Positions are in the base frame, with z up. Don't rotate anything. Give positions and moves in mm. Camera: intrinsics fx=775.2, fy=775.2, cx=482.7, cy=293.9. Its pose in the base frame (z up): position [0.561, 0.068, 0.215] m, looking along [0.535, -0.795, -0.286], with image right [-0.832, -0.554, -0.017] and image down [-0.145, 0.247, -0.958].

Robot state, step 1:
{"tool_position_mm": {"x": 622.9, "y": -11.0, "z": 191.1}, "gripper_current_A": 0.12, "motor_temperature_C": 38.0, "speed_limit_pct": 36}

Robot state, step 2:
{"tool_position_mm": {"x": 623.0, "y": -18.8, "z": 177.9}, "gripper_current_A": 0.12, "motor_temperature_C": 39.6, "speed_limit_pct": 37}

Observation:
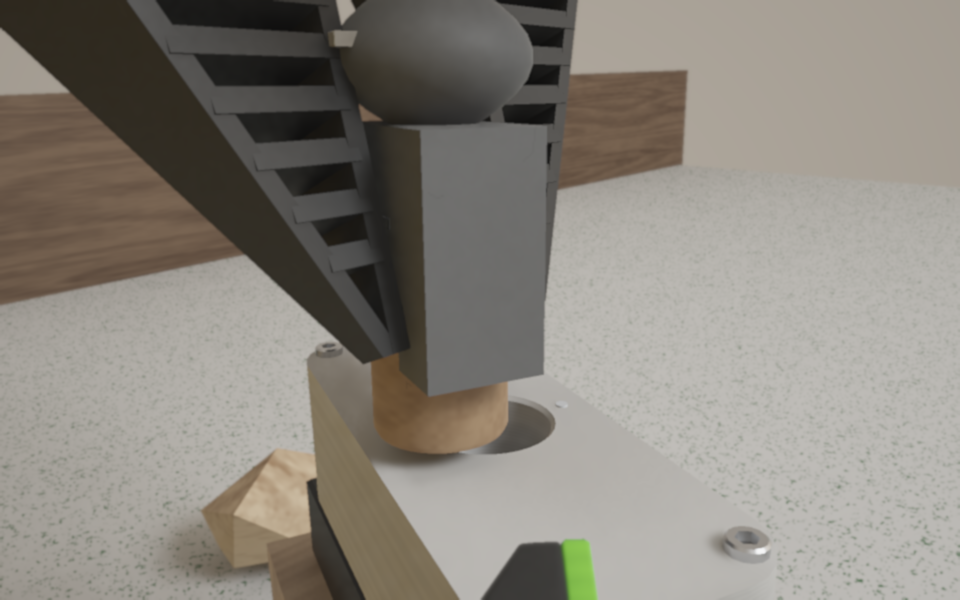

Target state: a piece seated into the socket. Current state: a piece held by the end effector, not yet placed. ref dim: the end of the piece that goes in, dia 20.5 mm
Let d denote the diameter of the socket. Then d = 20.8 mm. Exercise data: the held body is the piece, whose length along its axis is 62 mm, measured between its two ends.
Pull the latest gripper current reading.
0.12 A
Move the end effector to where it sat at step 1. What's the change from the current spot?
{"x": -0.1, "y": 7.8, "z": 13.2}
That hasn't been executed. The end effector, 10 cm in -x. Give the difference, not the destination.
{"x": -100.0, "y": 0.0, "z": 0.0}
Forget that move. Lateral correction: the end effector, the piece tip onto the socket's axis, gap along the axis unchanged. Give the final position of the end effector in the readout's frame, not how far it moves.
{"x": 621.3, "y": -29.0, "z": 177.9}
